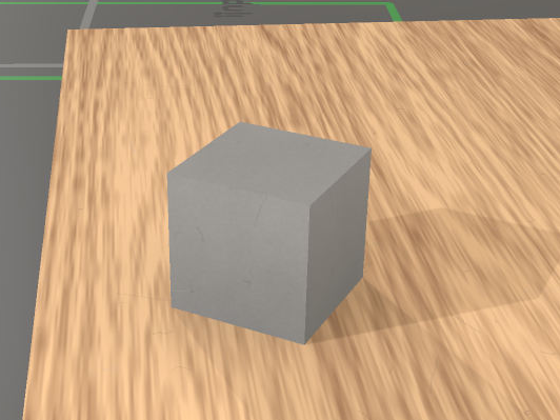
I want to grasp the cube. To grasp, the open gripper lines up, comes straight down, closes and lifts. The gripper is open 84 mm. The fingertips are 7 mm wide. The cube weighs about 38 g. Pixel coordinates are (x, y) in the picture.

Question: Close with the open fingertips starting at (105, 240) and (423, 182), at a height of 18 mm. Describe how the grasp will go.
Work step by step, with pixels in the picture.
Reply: Way in: clear.
The fingers overlap it by 17 mm from their tips.
They meet a corner or a slope.
That's too steep for friction to hold.
Answer: It slips out as the fingers close.
